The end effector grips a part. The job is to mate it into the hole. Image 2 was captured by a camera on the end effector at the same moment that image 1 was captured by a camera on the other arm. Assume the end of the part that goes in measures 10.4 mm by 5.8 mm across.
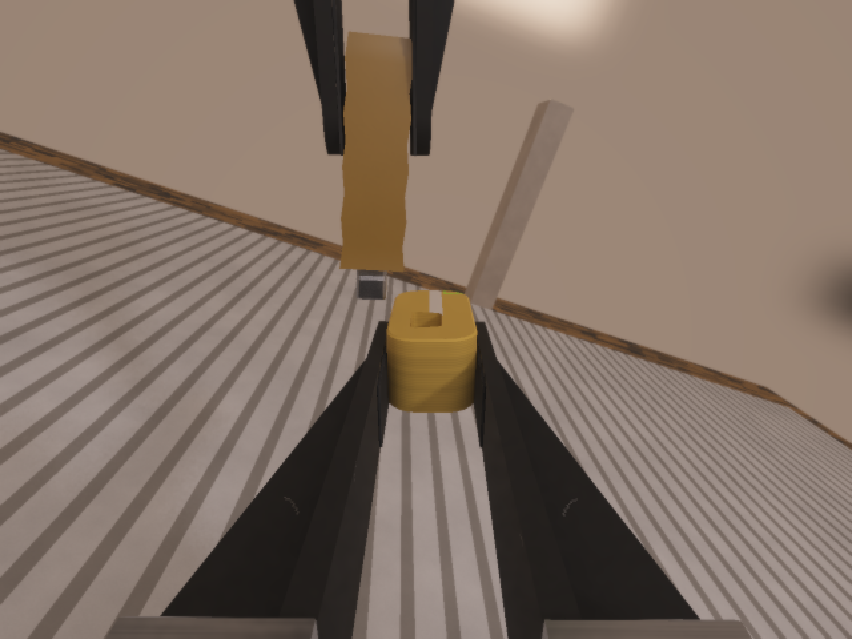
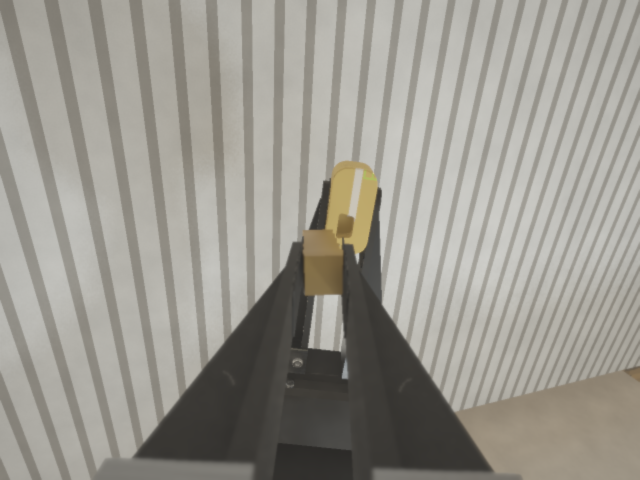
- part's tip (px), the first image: x=371, y=297
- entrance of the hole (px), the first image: x=426, y=319
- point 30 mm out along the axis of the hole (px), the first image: x=426, y=175
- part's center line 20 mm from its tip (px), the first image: x=374, y=195
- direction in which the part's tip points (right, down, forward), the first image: [-0.06, 0.99, 0.16]
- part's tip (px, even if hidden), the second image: x=317, y=243
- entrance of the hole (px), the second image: x=345, y=226
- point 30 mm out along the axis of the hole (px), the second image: x=348, y=255
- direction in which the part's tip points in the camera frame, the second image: [-0.06, -0.23, 0.97]
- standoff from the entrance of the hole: 6.7 mm
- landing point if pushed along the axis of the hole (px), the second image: x=317, y=237
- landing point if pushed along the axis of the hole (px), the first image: x=372, y=328

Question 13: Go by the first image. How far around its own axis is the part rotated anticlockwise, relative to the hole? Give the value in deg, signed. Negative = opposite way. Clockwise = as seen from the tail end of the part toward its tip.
7

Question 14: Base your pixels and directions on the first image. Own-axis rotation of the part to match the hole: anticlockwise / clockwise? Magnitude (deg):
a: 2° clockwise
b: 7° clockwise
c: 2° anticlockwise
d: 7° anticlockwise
b

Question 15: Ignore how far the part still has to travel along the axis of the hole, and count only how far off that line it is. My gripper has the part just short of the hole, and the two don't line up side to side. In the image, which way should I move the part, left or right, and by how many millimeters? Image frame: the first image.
Right, 11.5 mm

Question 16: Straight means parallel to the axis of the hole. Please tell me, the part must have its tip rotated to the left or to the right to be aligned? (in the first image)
To the right.

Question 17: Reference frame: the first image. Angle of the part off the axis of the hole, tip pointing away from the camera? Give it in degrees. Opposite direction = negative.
-11

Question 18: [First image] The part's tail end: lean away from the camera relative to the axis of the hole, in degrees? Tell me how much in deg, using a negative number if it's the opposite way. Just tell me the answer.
11

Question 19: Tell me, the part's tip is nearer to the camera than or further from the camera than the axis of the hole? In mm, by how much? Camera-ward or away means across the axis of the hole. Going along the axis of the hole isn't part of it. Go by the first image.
5.5 mm nearer

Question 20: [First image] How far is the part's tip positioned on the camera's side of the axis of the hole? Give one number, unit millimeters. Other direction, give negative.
5.5

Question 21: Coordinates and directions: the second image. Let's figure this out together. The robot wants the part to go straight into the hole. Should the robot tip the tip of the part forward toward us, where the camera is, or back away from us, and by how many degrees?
Forward toward us, 10 degrees.

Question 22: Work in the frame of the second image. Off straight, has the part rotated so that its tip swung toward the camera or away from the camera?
Away from the camera
